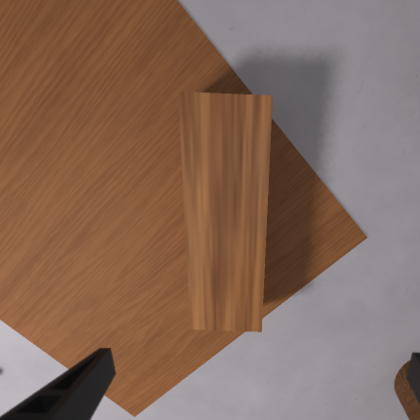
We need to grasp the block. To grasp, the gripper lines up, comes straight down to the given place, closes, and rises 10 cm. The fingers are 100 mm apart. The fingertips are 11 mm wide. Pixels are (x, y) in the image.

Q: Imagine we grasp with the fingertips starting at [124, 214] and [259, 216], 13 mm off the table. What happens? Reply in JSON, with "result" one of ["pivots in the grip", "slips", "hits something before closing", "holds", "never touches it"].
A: {"result": "hits something before closing"}
